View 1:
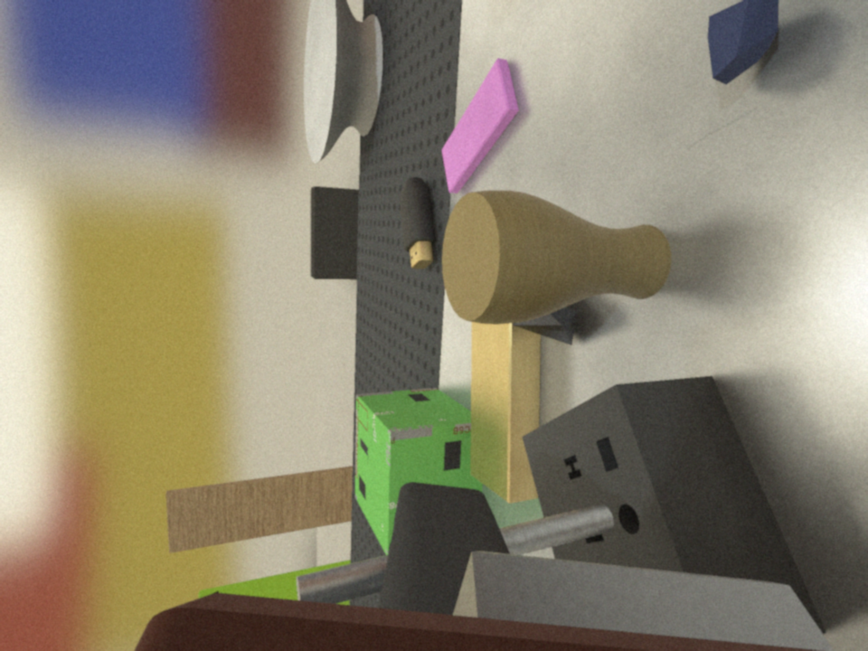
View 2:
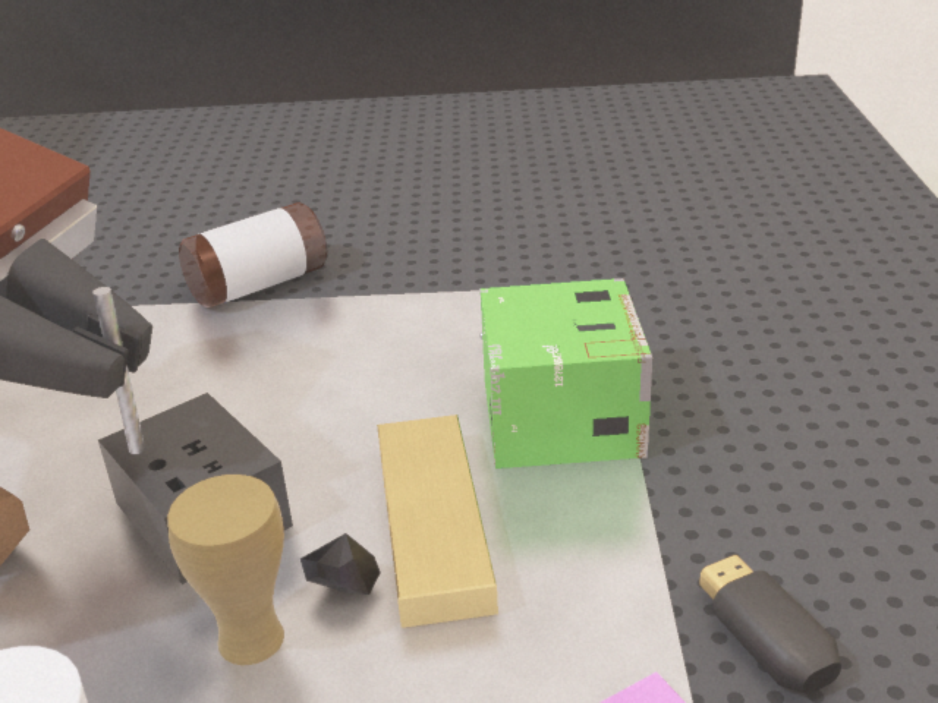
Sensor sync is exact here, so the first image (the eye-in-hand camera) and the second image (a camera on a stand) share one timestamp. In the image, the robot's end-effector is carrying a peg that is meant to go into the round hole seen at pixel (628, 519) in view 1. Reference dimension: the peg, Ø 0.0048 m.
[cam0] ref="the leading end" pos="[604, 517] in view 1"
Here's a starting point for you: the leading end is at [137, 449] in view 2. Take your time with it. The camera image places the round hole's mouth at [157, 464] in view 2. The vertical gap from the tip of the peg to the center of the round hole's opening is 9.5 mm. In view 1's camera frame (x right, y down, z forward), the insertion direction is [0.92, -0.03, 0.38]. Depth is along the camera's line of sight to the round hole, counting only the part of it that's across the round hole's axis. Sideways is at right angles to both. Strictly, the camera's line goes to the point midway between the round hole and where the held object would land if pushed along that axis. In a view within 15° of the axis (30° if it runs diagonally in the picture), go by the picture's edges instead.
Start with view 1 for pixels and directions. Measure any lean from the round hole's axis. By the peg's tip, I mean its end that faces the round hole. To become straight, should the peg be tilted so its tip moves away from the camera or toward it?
It should be tilted so its tip moves away from the camera.

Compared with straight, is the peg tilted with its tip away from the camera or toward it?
It's tilted with its tip toward the camera.

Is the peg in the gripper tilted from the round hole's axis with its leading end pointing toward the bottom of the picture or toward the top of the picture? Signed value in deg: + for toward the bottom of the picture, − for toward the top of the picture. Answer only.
-1.5

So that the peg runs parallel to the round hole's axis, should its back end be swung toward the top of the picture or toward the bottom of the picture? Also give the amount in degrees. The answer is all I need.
Up, 1.5 degrees

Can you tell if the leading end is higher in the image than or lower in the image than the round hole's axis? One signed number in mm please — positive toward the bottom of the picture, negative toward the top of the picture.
-1

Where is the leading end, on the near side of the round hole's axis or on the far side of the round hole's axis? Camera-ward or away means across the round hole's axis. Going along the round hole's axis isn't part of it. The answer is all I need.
Near side
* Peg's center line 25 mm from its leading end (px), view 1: [482, 548]
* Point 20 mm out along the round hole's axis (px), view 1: [543, 537]
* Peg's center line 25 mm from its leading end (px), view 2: [121, 380]
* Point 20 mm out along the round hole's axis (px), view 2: [144, 413]
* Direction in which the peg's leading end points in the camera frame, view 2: [0.04, 0.87, 0.50]
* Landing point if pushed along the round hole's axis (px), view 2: [143, 473]
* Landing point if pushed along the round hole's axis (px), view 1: [644, 509]
